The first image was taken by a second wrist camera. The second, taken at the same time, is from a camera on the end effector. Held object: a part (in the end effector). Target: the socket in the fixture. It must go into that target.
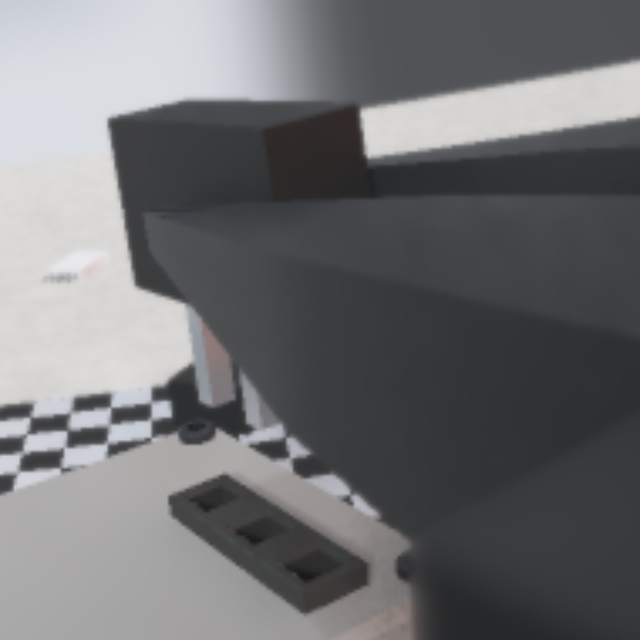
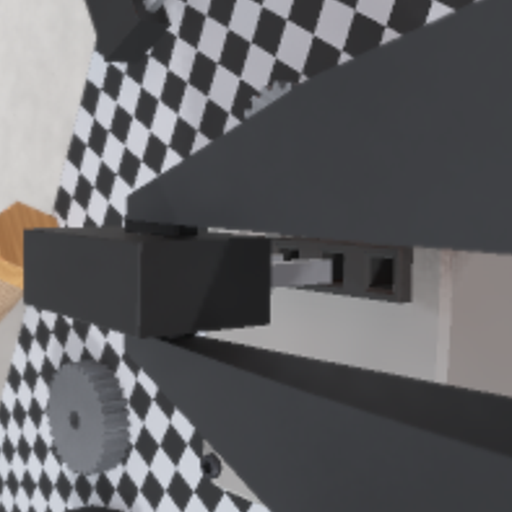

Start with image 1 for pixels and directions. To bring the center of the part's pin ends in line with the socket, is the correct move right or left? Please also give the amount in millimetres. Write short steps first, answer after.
Leading end at [266, 422], socket at [260, 526]
Gap along the axis ≈ 15.2 mm
Pushed straight in, it lands at [277, 523]
Its miss has a component of 16.2 px right
Scale that way ≈ 7.6 px/mm
Offset = 16.2 / 7.6 = 2.1 mm
So: 2.1 mm left
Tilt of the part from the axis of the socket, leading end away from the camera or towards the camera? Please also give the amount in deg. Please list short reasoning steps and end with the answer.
Leading end at [266, 422]
30 mm back along its center line: [234, 193]
If it were straight, that would be at [237, 196]
The difference has a component of 3.3 px away from the camera
At about 2.04 px/mm, that's 3.3 / 2.04 = 1.6 mm
Its rear end leans asin(1.6 / 30) = 3° that way, so its leading end points towards the camera
So: 3 deg towards
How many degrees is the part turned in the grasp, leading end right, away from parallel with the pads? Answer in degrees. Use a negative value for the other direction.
0
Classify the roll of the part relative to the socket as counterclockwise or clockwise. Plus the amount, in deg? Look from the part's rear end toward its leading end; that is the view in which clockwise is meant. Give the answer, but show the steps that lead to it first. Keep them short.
Across its leading end, its midline runs from [254, 426] to [277, 417]
Matched to the socket, that would run from [254, 426] to [277, 417]
So it's rolled about 0°
So: 0 deg
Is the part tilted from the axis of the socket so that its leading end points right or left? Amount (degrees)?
1 deg right
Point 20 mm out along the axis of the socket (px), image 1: [245, 390]
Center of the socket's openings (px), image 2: [330, 268]
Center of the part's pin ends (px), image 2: [276, 264]
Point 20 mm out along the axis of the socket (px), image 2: [252, 277]
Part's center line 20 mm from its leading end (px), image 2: [183, 271]
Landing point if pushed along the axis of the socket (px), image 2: [334, 258]
